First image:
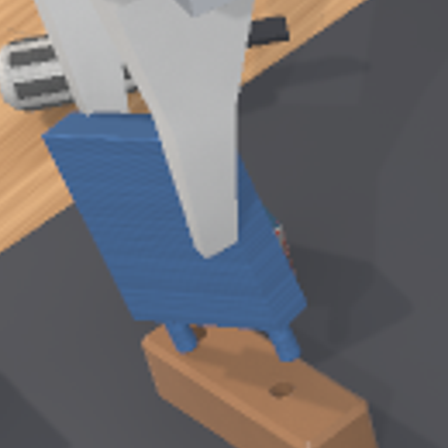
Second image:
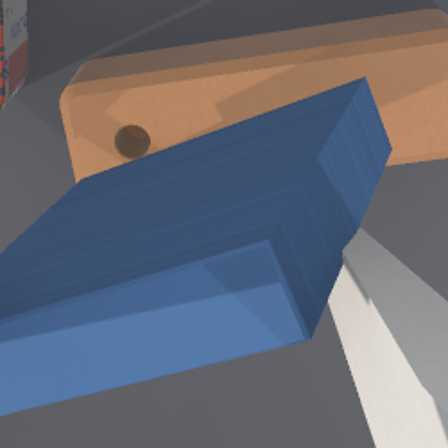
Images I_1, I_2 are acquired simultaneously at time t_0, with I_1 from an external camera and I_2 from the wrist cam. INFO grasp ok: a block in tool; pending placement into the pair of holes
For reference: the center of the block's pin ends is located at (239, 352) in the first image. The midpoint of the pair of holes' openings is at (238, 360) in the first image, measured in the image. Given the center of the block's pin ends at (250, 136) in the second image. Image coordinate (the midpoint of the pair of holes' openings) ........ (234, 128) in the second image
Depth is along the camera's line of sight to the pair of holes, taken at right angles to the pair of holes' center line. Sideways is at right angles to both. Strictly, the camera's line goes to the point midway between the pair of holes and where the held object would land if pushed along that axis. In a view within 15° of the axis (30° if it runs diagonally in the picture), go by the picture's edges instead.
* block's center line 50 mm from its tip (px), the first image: (164, 197)
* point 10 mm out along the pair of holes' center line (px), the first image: (230, 333)
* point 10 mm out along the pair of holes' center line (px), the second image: (232, 145)
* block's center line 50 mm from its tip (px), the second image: (149, 263)
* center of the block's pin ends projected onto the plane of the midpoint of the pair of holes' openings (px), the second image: (250, 128)
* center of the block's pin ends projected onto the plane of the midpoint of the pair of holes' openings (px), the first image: (243, 365)

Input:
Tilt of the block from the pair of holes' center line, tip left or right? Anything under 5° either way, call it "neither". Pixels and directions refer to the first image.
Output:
right

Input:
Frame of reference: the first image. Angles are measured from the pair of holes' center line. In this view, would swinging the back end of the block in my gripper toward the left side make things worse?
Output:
Yes

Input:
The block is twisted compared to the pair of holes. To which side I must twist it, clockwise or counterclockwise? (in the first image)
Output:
Clockwise

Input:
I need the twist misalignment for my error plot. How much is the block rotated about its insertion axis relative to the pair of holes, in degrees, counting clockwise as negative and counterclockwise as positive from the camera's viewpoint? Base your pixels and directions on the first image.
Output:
15°

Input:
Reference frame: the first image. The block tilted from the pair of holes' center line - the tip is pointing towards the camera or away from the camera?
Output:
towards

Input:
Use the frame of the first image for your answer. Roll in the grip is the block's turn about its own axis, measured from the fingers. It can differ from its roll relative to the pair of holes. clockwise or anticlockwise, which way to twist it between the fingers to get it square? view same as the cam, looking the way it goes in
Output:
clockwise

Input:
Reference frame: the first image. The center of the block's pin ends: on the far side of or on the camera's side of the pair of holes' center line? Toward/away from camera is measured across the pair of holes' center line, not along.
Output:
camera's side

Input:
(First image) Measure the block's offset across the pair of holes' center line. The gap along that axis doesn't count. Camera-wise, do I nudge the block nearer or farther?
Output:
farther
